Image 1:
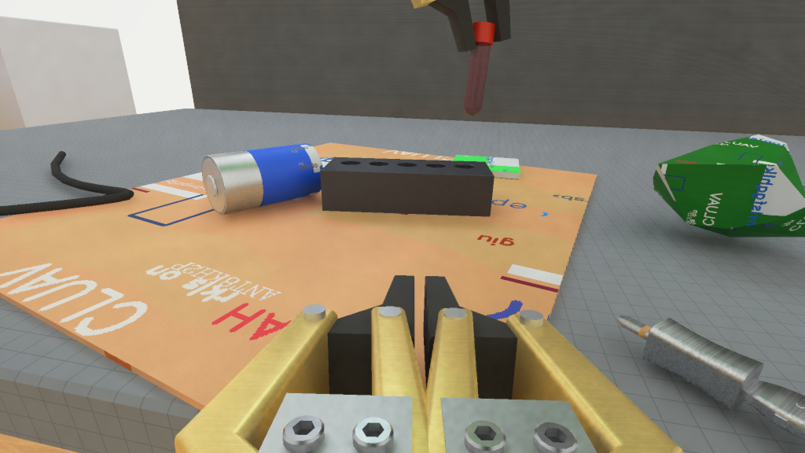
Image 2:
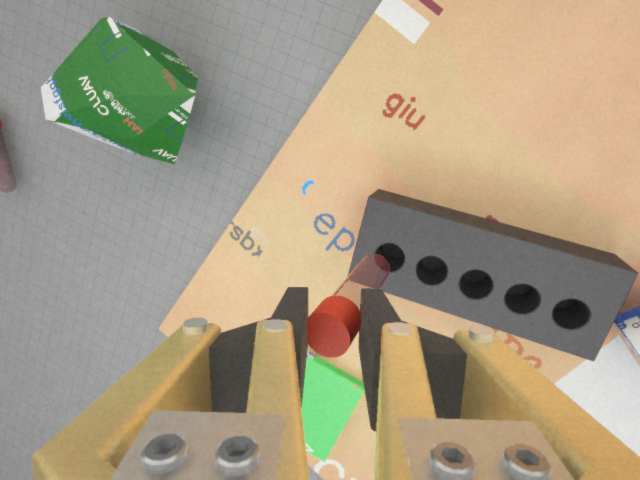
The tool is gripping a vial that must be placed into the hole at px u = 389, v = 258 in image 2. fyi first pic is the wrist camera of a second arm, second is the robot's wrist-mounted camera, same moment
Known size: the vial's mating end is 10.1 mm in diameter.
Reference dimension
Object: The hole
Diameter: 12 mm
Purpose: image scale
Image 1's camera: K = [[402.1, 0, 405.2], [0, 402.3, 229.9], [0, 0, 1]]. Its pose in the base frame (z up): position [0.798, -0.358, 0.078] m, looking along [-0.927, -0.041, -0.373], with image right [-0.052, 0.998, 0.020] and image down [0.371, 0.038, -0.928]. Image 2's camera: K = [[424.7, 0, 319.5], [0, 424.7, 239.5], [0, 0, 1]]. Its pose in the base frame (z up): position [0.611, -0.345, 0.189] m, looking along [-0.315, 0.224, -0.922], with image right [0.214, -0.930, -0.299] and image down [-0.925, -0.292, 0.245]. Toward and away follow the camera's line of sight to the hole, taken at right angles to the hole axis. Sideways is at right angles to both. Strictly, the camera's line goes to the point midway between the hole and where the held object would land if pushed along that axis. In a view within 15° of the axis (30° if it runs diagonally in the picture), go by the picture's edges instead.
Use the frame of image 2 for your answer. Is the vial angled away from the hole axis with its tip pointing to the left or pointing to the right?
Right

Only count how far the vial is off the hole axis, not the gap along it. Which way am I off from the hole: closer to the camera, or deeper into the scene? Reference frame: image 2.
Closer to the camera.

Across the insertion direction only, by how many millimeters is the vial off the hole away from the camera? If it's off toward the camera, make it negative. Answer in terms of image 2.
-6.7 mm

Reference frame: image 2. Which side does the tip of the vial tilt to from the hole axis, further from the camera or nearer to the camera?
Nearer
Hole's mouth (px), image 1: (464, 166)
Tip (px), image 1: (471, 115)
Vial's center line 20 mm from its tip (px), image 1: (476, 77)
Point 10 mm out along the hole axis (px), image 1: (465, 149)
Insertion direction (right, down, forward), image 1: [-0.02, 0.93, 0.37]
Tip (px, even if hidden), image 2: (378, 263)
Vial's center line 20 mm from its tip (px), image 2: (359, 288)
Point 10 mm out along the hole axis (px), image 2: (385, 265)
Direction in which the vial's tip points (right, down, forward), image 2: [0.39, -0.32, 0.87]
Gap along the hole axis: 30.2 mm
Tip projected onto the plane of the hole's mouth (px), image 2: (391, 241)
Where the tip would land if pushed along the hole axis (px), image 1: (467, 168)
